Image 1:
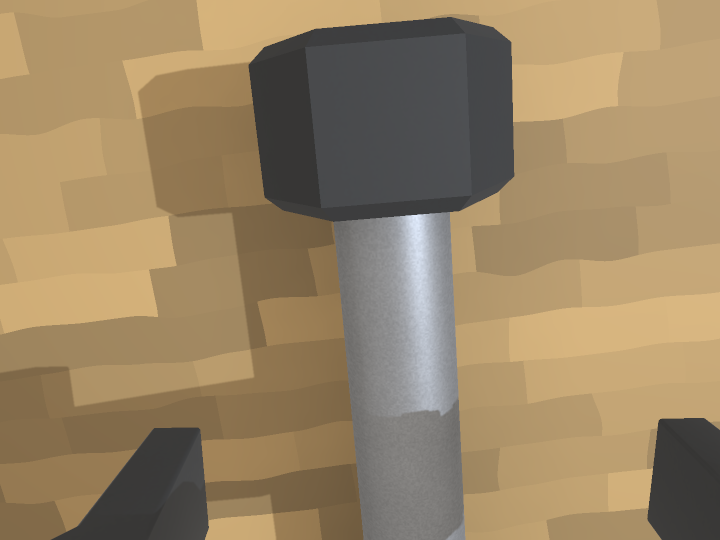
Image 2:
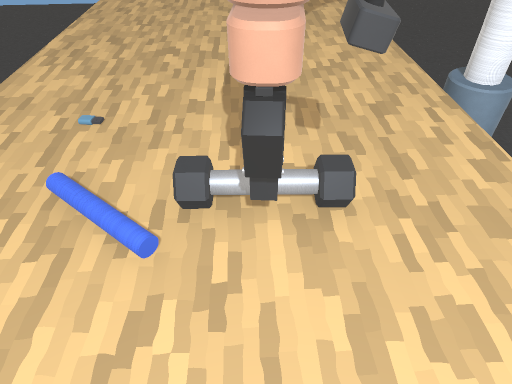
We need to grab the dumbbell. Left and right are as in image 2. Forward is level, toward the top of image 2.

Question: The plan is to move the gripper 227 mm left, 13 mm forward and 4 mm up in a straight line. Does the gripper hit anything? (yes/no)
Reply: no
